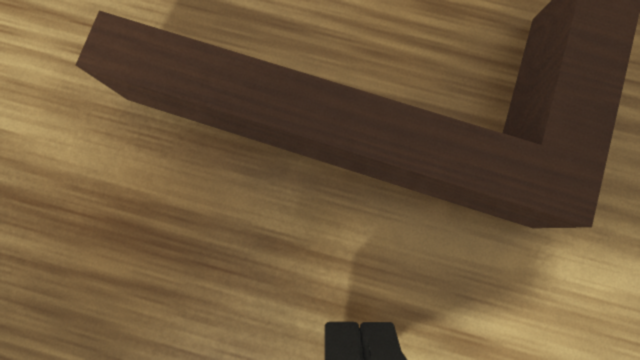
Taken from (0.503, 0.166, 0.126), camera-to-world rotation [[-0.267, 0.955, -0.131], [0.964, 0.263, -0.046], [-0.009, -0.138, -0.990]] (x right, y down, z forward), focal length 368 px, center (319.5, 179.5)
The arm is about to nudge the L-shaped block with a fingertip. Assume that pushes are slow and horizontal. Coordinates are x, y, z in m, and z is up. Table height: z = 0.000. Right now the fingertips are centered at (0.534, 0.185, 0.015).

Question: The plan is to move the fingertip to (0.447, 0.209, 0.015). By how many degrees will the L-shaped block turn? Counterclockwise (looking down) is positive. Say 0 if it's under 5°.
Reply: 27
